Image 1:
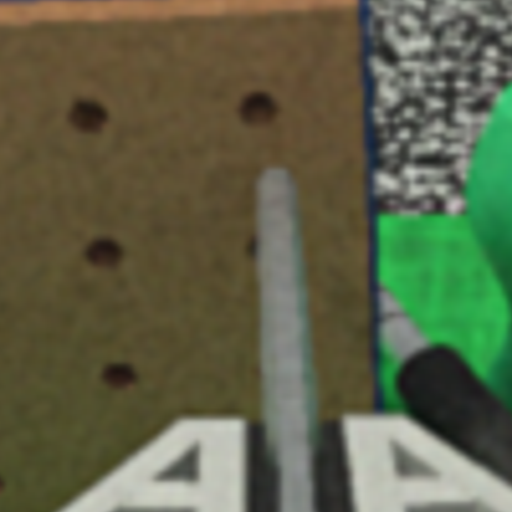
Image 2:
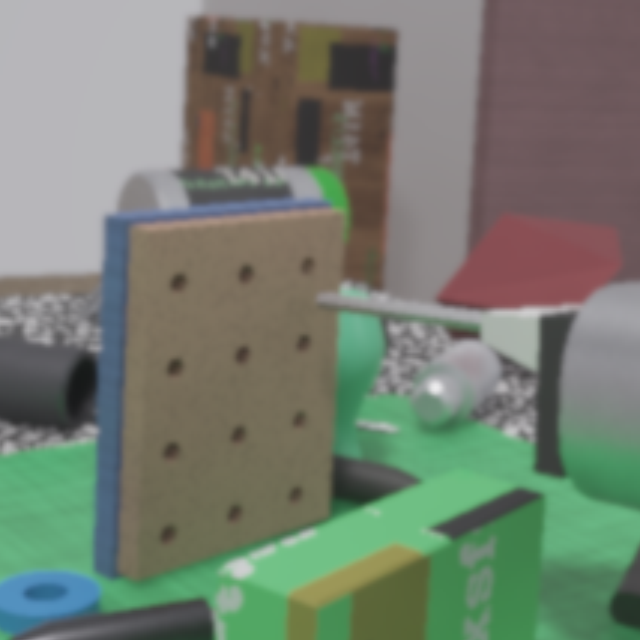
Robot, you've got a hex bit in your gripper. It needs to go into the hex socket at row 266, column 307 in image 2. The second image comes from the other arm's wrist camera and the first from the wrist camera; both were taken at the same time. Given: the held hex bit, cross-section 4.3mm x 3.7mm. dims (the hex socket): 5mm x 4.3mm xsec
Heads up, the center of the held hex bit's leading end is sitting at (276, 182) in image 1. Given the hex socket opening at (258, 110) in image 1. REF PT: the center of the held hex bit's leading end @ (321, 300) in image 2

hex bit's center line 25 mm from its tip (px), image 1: (282, 287)
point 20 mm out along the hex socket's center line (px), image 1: (259, 197)
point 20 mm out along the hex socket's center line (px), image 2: (371, 281)
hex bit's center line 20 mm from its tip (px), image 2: (386, 309)
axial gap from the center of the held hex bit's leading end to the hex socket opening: 3 mm
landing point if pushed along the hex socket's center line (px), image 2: (311, 298)
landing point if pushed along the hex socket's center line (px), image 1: (276, 168)
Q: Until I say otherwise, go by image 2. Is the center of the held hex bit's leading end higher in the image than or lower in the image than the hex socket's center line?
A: lower
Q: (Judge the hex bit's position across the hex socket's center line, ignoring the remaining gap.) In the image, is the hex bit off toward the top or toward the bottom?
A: Bottom
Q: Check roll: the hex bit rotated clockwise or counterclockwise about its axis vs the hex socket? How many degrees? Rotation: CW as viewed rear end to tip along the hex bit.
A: Hard to tell from this view: somewhere between 26° clockwise and 9° counterclockwise. A closer look or another angle would help.
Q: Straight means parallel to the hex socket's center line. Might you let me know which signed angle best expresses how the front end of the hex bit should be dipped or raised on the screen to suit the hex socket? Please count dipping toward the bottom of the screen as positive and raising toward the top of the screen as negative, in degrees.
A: -5°
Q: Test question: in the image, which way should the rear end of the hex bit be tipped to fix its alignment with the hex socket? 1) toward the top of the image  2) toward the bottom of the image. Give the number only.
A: 2
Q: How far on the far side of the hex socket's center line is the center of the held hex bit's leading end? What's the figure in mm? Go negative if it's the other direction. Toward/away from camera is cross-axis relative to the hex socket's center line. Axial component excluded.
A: 4
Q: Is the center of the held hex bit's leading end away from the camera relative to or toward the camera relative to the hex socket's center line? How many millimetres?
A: away, 4 mm
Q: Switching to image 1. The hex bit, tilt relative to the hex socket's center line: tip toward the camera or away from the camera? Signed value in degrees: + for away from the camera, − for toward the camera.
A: 5
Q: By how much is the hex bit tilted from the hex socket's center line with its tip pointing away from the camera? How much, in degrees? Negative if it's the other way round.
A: 5
